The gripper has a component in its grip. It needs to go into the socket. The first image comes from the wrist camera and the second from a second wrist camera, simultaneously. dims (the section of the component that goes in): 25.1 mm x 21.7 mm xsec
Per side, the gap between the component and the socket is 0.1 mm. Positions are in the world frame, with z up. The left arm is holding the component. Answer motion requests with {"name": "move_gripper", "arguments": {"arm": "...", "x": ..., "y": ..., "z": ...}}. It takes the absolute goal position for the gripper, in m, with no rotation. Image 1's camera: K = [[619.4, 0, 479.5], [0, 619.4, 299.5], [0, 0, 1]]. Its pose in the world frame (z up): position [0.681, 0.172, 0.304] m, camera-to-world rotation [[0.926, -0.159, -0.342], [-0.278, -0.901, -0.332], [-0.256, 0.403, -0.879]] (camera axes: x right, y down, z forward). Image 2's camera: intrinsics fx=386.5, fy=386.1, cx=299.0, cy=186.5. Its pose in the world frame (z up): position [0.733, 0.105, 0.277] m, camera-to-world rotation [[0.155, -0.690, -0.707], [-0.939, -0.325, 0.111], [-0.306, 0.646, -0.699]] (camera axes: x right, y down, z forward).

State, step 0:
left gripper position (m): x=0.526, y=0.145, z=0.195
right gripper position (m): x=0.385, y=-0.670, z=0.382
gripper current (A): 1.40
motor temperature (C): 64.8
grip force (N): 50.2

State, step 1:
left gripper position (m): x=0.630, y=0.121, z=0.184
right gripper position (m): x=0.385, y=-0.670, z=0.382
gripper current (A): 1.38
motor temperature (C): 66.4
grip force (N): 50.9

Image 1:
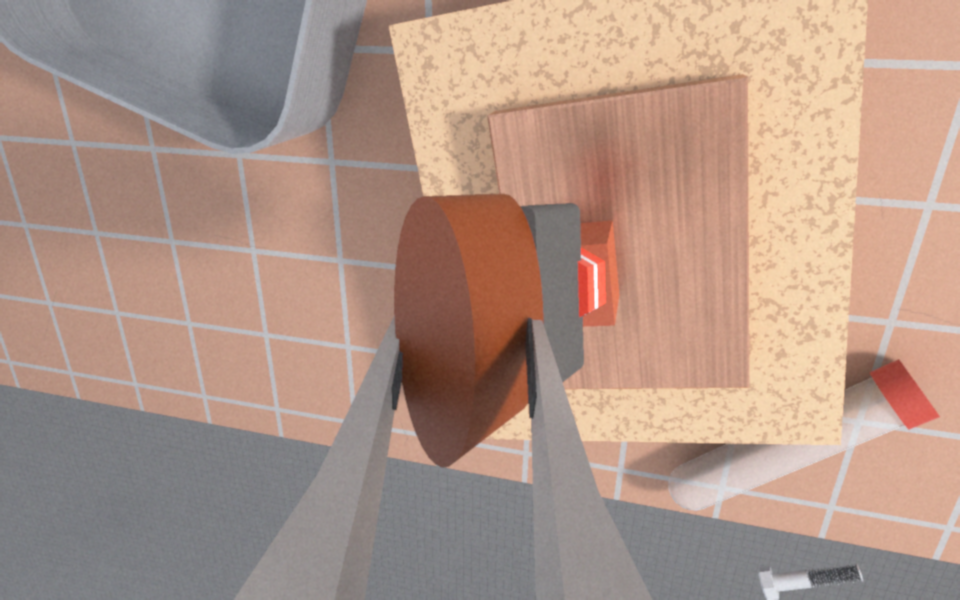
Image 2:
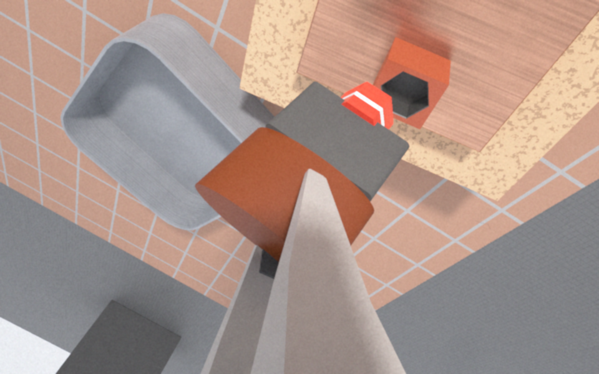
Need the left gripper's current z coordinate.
0.184

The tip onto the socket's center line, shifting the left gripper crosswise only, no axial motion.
{"name": "move_gripper", "arguments": {"arm": "left", "x": 0.623, "y": 0.107, "z": 0.184}}

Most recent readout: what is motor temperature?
66.4 C

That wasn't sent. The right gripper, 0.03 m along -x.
{"name": "move_gripper", "arguments": {"arm": "right", "x": 0.355, "y": -0.670, "z": 0.382}}
